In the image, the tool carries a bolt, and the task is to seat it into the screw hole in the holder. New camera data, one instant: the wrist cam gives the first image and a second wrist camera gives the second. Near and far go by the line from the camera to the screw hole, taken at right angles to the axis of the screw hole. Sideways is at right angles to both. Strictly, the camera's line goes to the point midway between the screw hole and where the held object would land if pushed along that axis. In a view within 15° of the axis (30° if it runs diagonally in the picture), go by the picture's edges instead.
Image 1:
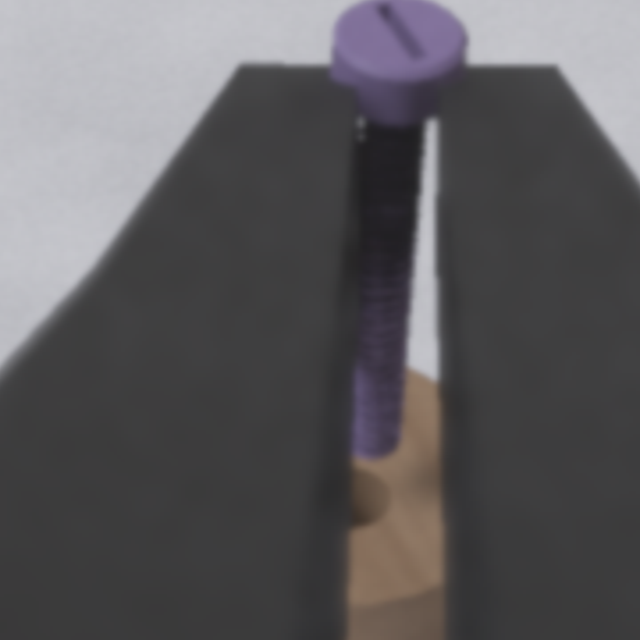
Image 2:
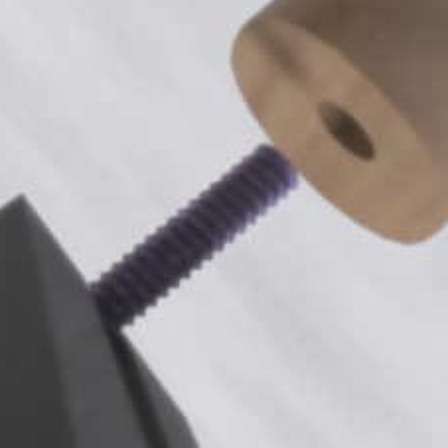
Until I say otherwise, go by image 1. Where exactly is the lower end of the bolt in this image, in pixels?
[370, 439]

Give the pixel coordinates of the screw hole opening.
[350, 497]

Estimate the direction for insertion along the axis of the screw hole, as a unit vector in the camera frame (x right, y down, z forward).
[0.02, 0.79, 0.61]

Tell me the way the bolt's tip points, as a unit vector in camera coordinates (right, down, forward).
[-0.03, 0.77, 0.63]

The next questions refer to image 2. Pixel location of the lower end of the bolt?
[280, 164]

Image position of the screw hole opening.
[345, 130]

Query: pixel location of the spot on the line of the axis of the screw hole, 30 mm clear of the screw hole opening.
[18, 428]

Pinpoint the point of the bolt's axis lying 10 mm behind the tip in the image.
[171, 254]

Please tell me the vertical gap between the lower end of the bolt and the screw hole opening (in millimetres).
5.4

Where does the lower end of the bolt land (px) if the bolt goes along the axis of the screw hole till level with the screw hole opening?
[334, 115]

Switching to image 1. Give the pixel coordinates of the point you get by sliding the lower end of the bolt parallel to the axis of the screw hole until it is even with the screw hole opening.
[371, 498]

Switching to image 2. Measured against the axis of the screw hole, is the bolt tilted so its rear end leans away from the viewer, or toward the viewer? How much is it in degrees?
3° toward

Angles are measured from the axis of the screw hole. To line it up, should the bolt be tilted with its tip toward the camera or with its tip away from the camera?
Tilt it 3° with its tip toward the camera.

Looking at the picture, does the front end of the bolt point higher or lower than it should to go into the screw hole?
lower

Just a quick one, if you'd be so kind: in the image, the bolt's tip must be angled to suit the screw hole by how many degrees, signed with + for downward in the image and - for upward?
-2°

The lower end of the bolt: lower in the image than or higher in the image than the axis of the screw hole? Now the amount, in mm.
1.2 mm higher
